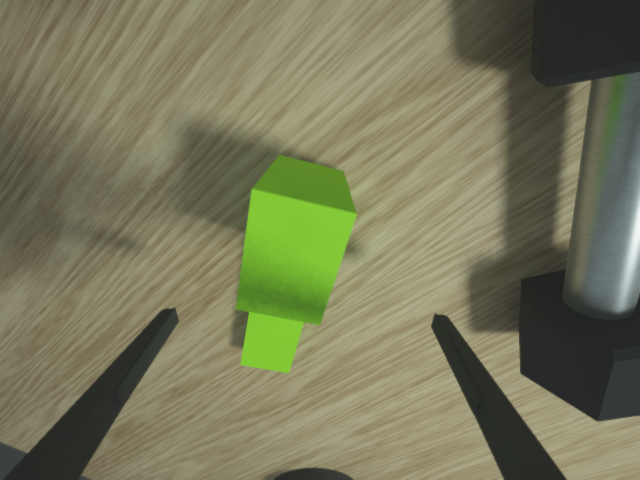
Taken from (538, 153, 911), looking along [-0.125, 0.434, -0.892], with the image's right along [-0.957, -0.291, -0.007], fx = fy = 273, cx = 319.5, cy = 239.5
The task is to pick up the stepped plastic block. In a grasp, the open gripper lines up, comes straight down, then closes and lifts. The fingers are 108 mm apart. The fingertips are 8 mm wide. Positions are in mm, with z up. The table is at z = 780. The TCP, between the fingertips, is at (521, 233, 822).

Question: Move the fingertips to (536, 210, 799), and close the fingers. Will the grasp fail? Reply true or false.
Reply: false
